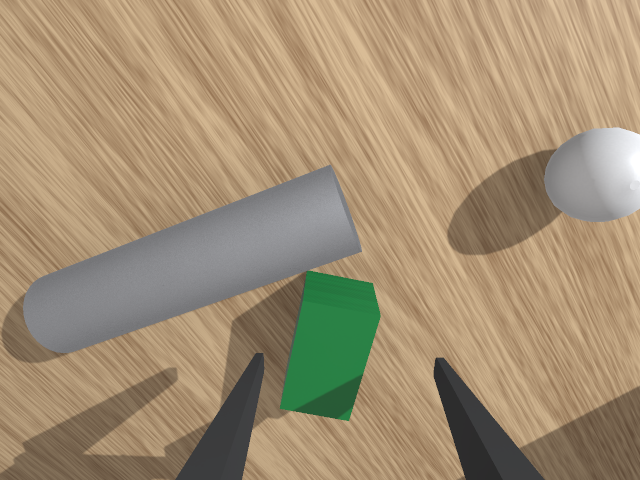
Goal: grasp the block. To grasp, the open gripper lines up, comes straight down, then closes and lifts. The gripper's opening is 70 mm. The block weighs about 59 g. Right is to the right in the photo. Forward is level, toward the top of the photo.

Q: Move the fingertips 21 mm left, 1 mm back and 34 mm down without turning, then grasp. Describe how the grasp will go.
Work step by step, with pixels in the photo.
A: Open fingertips: (234, 317) and (374, 320)
Their height above the table: 11 mm
Way in: clear.
The fingers overlap it by 21 mm from their tips.
Width at the pads: 34 mm
Once gripped, the pads press on it head-on.
Weight: about 59 g
Center of mass: (327, 344), 11 mm horizontally from the middle of where it's gripped
The pads can hold that.
Answer: It's held firmly, and lifts cleanly.

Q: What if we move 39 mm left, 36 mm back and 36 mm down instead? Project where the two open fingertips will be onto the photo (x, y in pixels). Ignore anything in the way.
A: (206, 370) and (335, 374)
